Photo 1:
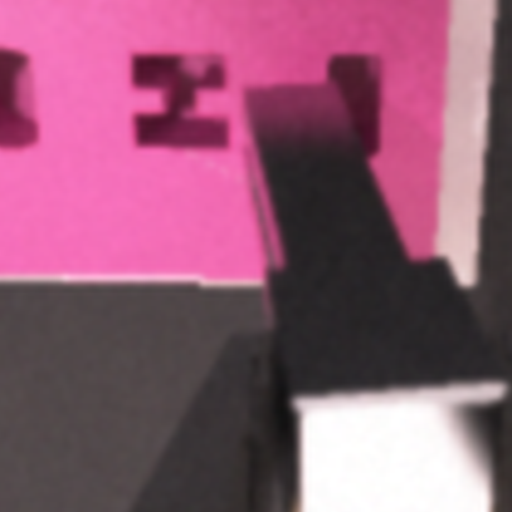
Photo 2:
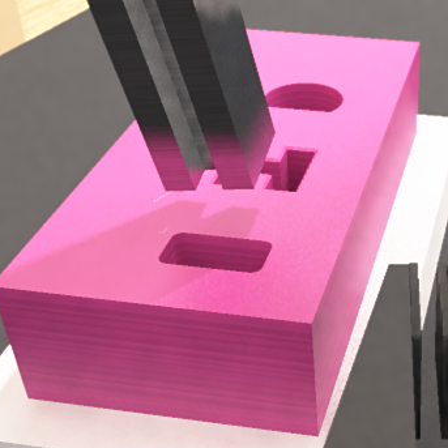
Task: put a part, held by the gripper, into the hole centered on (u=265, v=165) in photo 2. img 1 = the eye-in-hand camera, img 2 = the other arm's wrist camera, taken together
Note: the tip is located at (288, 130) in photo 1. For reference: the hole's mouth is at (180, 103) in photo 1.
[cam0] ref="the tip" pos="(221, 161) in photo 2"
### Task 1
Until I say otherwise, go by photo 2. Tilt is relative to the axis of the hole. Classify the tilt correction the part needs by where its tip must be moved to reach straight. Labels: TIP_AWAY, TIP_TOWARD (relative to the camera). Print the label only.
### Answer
TIP_TOWARD
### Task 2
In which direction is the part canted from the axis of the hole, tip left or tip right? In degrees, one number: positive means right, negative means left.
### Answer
10
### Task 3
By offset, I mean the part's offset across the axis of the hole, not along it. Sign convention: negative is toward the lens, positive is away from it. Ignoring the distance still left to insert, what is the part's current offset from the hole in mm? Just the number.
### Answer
-16
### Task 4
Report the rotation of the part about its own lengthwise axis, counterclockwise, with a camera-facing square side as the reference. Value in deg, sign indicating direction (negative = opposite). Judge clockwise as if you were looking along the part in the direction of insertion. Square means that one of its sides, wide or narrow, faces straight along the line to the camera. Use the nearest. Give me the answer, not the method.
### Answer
-27
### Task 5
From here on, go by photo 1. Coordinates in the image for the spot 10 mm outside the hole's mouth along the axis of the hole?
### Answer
(172, 119)
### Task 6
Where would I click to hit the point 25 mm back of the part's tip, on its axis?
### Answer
(311, 202)
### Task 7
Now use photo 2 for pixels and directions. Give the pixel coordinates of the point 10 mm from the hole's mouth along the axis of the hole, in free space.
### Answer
(260, 113)
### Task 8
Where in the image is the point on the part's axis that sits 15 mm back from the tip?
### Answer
(192, 77)
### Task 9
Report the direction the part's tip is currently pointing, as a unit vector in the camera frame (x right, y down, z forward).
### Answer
[0.14, 0.68, 0.71]
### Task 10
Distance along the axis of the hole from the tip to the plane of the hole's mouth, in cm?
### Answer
1.0 cm
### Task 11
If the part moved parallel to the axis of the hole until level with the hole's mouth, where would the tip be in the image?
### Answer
(228, 217)
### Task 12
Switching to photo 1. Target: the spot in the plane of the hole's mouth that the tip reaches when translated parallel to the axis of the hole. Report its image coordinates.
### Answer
(291, 112)
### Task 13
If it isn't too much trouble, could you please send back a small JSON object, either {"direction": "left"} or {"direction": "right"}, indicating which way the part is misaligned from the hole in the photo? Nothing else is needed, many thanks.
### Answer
{"direction": "right"}
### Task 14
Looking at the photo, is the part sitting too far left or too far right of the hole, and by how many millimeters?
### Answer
Too far right, 17 mm
